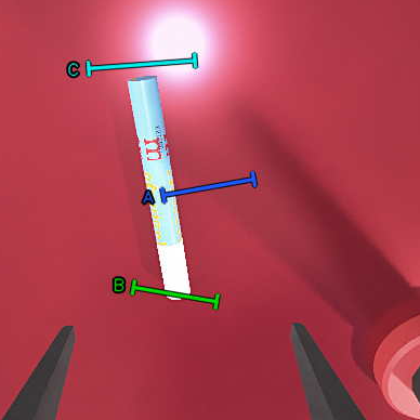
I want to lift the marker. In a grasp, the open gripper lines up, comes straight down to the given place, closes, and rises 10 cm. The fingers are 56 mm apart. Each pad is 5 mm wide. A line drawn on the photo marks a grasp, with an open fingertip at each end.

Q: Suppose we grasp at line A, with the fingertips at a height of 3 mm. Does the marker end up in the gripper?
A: No
